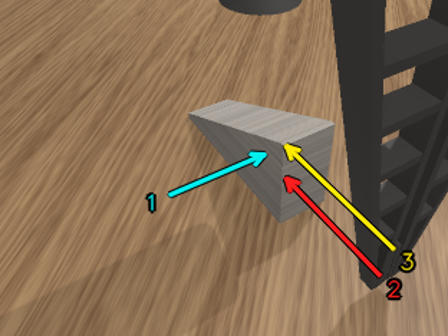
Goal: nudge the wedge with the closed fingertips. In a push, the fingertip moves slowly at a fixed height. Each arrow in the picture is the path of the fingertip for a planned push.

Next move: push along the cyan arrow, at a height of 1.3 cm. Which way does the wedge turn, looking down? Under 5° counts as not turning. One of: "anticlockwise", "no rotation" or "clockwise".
anticlockwise
